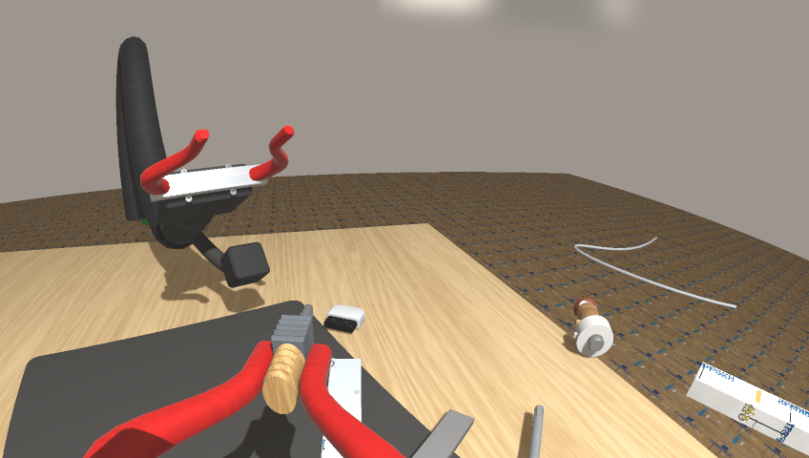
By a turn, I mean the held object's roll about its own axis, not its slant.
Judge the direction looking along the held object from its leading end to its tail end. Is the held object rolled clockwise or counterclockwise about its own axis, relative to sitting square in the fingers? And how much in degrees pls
0°
